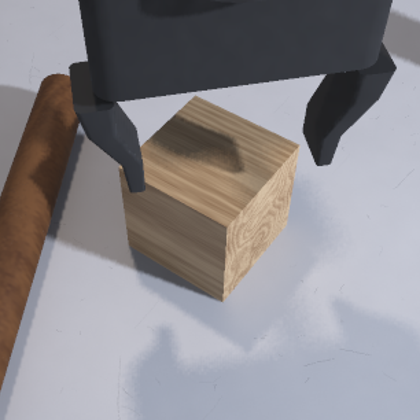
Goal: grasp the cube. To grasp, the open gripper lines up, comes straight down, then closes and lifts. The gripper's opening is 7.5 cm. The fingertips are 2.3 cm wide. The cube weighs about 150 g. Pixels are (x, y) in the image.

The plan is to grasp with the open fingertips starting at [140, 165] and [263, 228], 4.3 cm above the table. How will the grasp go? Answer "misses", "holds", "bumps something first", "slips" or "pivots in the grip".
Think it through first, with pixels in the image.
Way in: clear.
The fingers overlap it by 2.1 cm from their tips.
Width at the pads: 6.3 cm
Once gripped, the pads press on it head-on.
Weight: about 150 g
Center of mass: [209, 198], 0.9 cm horizontally from the middle of where it's gripped
The pads can hold that.
Answer: holds
